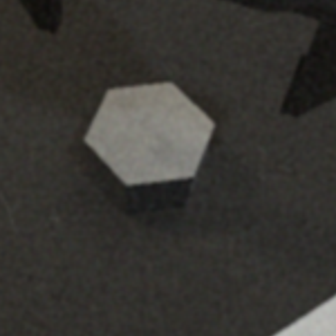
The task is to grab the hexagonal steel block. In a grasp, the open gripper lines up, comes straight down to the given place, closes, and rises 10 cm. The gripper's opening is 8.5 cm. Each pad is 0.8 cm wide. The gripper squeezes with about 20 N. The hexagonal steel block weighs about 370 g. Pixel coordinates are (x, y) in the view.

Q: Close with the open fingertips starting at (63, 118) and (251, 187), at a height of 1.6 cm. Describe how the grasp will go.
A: It's held firmly, and lifts cleanly.
